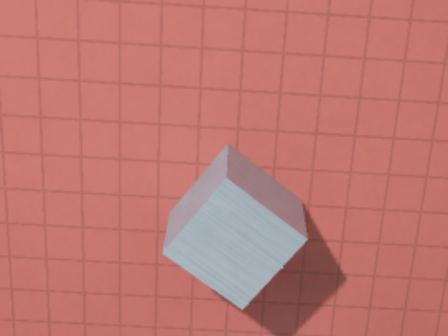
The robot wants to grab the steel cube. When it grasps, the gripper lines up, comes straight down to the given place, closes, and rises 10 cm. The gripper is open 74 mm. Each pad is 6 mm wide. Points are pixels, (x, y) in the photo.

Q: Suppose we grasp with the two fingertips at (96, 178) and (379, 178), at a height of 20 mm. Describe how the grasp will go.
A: It slips out as the fingers close.
